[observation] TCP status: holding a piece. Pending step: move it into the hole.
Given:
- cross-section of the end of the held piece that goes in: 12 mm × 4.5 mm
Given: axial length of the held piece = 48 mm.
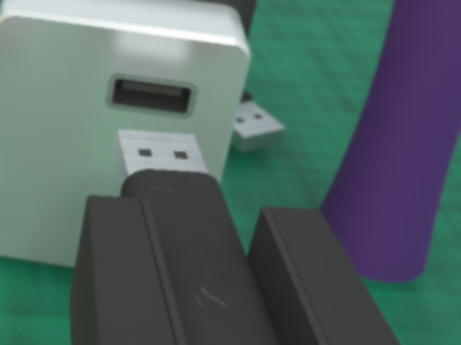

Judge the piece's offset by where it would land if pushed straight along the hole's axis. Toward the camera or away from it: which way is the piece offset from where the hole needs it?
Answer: Away
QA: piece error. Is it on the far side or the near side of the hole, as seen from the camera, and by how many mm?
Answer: Far side, 1.0 mm
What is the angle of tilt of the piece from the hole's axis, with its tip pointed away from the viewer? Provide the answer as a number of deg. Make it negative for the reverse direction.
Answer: -4
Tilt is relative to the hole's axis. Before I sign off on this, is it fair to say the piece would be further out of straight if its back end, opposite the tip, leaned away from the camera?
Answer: Yes
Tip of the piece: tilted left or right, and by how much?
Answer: Left by 7°
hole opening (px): (151, 95)
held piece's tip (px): (153, 143)
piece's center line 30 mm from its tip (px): (196, 286)
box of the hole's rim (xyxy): [111, 77, 192, 113]
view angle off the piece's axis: 38°
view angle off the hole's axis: 31°
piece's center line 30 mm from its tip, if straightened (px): (164, 276)
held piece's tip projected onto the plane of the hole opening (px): (150, 101)
